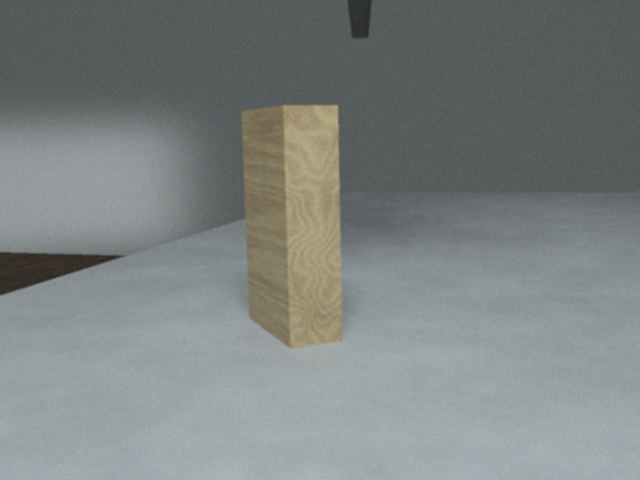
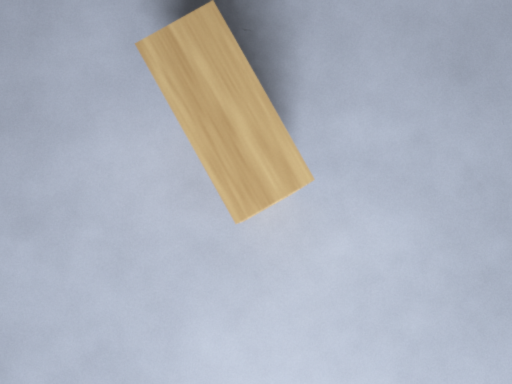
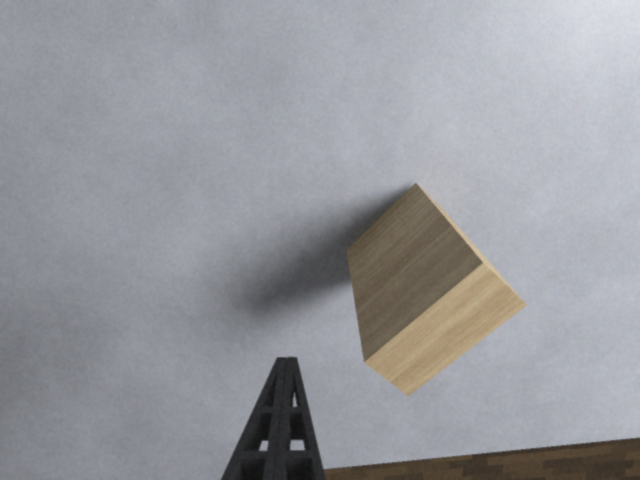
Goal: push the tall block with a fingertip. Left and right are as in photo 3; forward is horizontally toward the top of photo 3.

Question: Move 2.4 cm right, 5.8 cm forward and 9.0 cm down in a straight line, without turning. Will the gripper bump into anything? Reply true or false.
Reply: false
